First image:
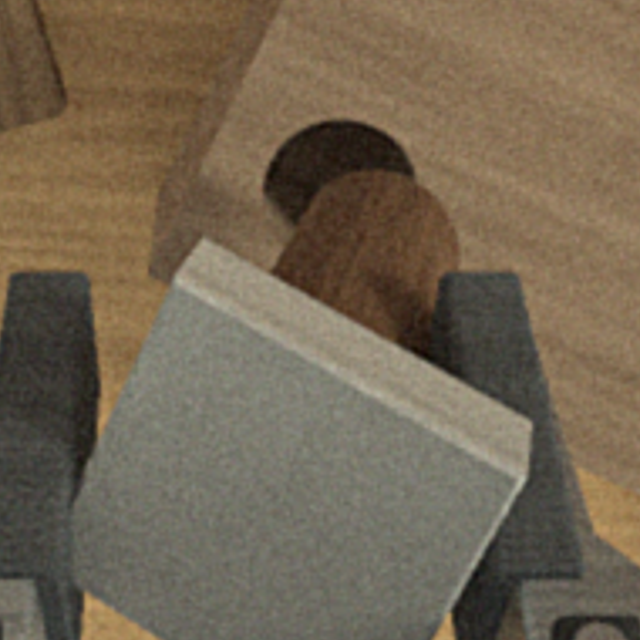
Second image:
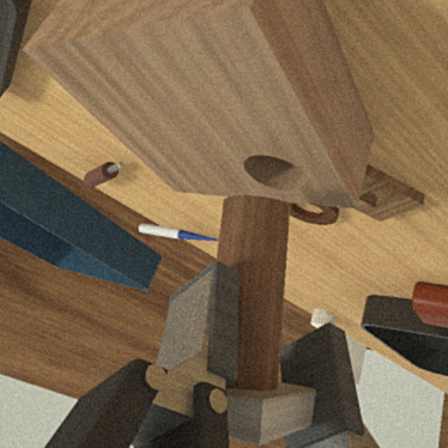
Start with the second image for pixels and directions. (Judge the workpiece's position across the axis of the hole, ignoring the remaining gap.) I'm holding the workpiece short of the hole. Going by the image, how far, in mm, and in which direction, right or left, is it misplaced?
2.3 mm, left
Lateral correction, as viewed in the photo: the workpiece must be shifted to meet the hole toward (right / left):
Right
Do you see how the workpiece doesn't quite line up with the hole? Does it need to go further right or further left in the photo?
It needs to go further right.
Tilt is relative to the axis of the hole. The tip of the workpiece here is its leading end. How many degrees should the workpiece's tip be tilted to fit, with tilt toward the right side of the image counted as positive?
14°
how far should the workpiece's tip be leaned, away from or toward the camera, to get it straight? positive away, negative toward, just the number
+9°
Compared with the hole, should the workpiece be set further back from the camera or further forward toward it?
Further back
